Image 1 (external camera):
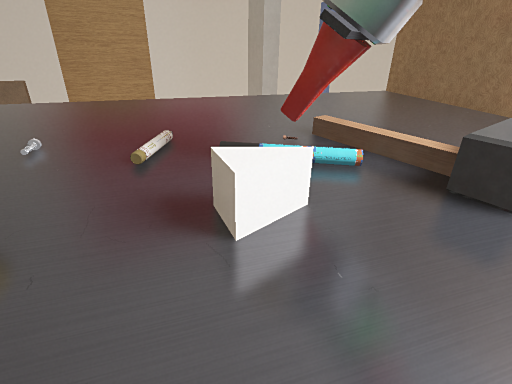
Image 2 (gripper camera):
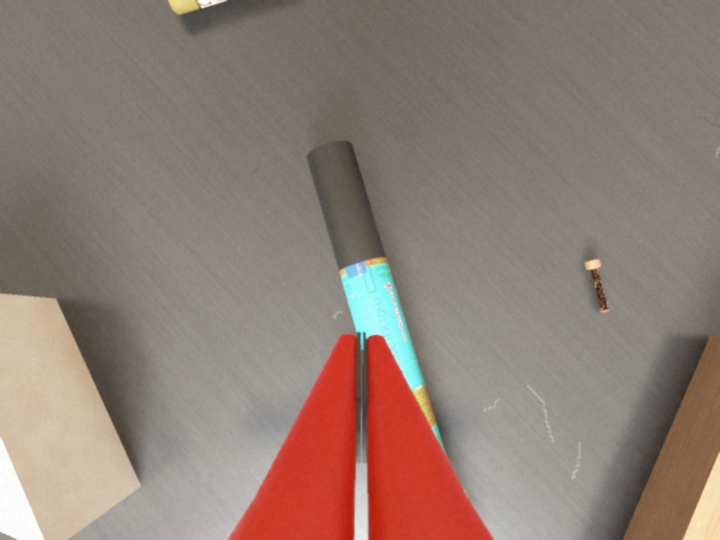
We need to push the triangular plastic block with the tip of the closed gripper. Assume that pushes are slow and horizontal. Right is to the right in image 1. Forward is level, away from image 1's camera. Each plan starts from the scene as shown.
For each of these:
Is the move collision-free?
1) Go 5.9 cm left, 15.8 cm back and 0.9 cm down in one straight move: No.
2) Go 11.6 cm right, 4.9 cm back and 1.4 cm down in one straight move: No.
